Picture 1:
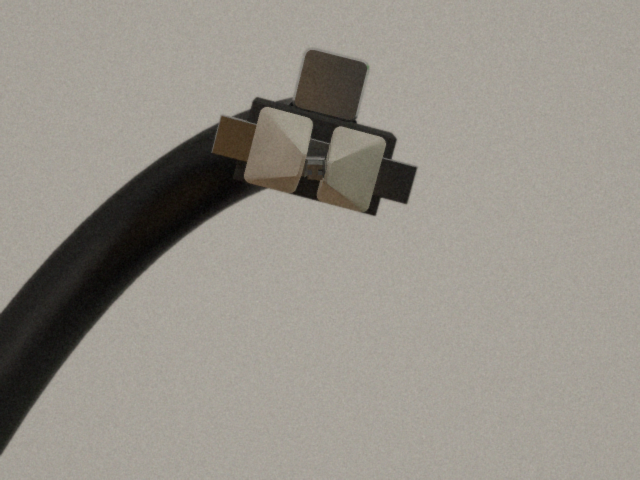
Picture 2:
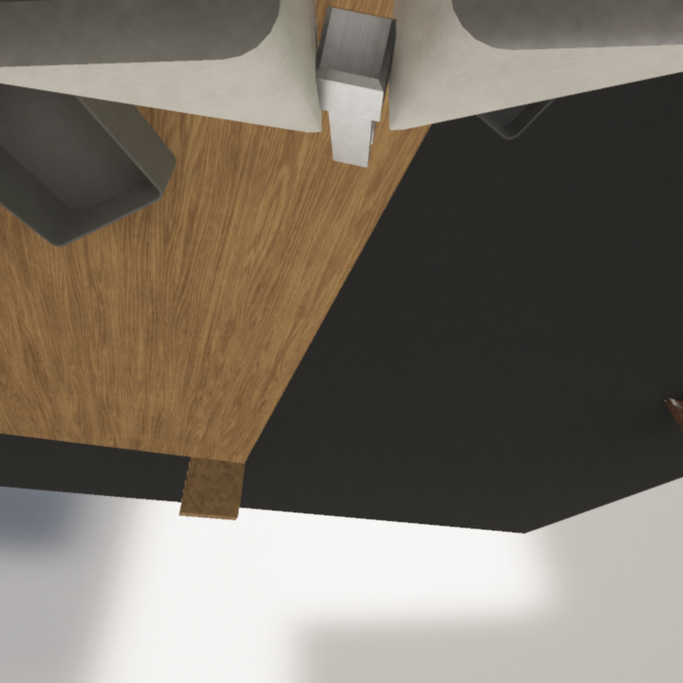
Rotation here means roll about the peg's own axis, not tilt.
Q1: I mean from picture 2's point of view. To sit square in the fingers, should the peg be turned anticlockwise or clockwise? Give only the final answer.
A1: Anticlockwise
